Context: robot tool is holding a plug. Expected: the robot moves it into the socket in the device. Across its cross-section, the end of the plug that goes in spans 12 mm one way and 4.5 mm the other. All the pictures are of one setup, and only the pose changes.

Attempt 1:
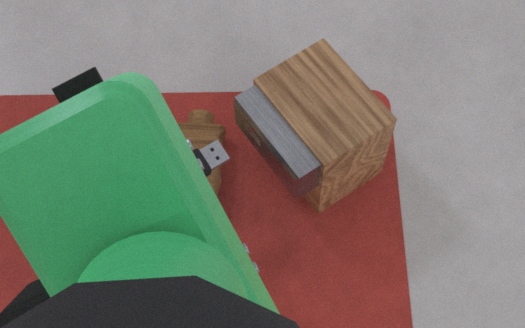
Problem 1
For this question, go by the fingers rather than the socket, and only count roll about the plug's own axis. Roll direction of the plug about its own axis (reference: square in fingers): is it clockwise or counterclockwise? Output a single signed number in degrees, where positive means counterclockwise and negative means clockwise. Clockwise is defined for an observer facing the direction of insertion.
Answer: 21
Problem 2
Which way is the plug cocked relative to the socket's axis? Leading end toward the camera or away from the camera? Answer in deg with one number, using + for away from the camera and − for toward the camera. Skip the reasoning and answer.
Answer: 3
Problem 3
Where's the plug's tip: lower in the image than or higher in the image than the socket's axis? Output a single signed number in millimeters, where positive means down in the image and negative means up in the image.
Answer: -1.2
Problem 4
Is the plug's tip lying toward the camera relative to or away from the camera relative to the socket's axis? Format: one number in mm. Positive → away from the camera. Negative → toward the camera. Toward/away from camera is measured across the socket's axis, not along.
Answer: -2.5
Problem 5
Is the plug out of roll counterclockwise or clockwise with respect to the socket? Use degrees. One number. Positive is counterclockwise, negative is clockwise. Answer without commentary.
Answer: -14
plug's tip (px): (223, 149)

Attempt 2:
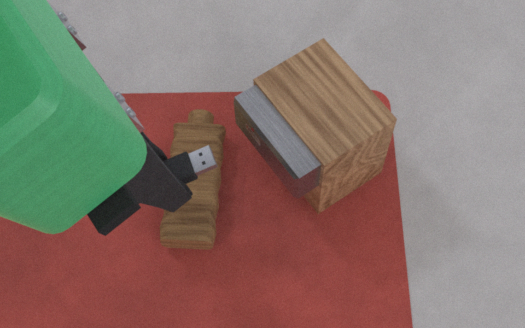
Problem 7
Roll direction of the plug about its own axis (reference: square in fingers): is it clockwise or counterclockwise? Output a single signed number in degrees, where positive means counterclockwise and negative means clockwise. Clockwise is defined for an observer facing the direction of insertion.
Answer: 2
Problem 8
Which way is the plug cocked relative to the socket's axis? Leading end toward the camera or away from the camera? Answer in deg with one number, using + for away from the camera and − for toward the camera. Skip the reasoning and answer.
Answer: -17
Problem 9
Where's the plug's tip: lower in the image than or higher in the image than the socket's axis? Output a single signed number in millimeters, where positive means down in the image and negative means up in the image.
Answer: -1.2
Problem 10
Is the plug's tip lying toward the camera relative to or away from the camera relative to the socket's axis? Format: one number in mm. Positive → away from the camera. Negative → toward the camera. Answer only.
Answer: -2.8
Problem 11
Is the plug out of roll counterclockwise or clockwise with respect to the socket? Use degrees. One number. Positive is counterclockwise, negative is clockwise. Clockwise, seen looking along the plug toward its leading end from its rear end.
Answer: 0
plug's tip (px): (213, 155)

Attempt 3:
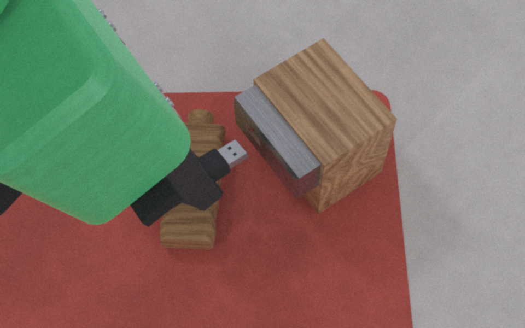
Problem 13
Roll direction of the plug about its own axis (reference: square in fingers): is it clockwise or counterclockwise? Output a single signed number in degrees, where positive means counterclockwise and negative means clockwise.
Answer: 11
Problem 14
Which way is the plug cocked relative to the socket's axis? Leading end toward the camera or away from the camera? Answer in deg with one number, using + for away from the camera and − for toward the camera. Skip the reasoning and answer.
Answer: 0
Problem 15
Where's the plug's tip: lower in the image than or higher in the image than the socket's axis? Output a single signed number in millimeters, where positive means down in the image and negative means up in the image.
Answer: 3.2
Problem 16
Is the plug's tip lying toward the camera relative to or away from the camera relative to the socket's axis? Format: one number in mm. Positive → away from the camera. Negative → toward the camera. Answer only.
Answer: -0.4
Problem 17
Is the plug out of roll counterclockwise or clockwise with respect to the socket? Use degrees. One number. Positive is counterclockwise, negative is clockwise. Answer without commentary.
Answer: 13
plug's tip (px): (241, 148)

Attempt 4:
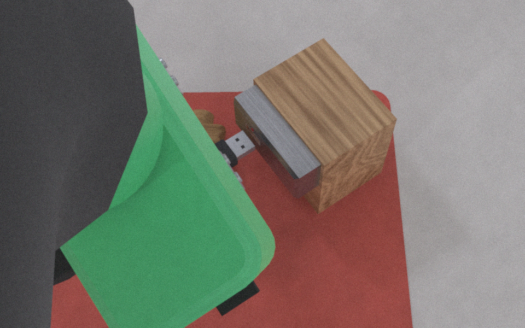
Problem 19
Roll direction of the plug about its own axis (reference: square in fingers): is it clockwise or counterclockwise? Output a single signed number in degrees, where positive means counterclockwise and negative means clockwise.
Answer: 18
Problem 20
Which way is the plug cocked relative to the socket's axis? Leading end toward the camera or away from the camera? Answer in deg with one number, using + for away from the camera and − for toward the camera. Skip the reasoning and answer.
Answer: 0
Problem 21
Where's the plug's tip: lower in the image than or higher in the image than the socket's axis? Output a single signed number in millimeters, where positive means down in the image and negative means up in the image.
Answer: 1.4
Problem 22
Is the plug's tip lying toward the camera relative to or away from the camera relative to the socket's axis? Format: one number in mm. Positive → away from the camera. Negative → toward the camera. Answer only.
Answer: 2.3
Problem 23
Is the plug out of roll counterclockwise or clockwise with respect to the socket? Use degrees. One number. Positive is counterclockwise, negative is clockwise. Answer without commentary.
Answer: 1
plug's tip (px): (249, 139)

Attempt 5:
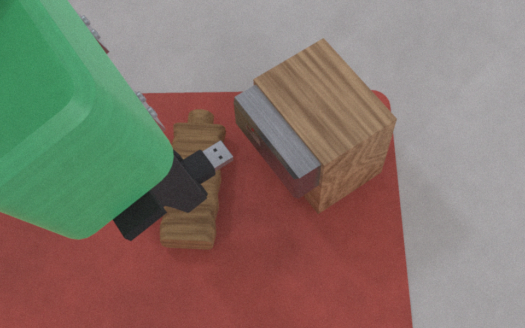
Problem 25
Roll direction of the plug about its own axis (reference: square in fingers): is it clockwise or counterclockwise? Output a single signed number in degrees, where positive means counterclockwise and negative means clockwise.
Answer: 0
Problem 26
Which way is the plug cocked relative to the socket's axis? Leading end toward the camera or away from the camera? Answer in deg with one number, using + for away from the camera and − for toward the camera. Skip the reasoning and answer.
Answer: 0
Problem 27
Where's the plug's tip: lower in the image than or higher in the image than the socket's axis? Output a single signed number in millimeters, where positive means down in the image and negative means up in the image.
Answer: 0.0
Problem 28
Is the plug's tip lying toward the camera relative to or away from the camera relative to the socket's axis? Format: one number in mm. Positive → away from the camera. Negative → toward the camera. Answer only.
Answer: 0.0
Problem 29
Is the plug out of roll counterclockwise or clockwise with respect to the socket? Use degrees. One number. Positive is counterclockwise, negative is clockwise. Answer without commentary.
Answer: 0
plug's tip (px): (227, 150)

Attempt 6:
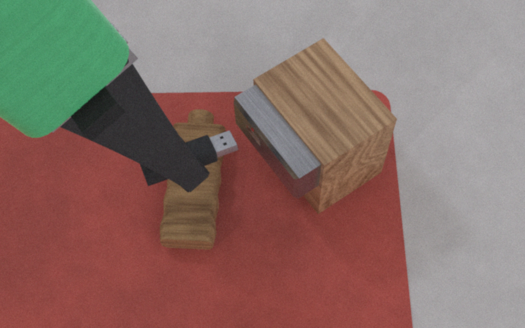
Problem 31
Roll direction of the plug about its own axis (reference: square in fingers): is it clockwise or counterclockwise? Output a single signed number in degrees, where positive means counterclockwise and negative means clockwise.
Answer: 4
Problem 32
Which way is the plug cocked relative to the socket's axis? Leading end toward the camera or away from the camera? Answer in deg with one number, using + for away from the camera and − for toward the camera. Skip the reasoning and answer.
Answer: -5
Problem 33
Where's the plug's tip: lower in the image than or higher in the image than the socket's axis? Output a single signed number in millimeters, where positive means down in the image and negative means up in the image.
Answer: -2.7
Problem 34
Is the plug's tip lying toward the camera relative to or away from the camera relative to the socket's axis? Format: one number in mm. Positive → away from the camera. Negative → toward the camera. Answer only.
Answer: 1.0
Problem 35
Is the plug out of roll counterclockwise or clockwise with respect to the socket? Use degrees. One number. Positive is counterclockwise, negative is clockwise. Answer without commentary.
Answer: 16
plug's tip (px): (233, 140)

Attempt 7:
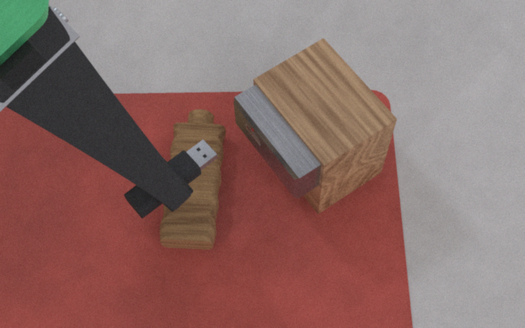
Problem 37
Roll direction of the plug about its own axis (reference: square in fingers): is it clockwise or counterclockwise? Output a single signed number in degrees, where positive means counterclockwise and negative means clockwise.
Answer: -27
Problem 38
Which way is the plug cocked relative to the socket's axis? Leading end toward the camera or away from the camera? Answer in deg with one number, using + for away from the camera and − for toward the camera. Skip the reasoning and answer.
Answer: 3
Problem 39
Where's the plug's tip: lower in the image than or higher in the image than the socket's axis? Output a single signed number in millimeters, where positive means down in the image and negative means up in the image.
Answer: -5.4
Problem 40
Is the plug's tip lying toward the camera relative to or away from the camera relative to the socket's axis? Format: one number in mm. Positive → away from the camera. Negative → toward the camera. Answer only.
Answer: 2.7
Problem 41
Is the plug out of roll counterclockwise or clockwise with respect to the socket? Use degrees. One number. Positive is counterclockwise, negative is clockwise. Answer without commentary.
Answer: 1
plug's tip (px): (210, 148)

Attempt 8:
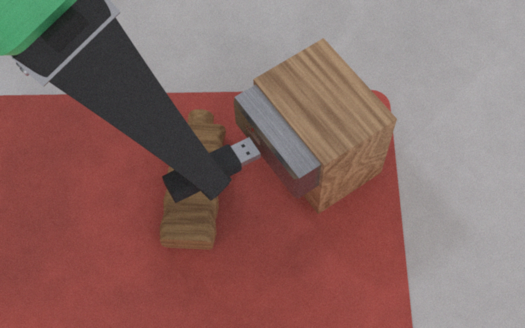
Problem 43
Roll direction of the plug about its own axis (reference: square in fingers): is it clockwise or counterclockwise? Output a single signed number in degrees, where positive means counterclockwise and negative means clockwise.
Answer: -30
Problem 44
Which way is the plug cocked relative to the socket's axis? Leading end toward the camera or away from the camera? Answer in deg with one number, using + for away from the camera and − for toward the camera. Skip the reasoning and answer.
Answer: 0
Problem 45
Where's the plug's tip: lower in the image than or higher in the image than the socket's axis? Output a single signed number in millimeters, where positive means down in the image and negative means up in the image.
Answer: 6.4
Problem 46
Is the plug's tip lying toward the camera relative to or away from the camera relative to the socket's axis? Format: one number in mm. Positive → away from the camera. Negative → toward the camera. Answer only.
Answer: -3.7
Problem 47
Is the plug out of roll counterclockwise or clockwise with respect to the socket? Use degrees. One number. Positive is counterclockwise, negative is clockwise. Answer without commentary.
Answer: 3
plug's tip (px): (255, 147)
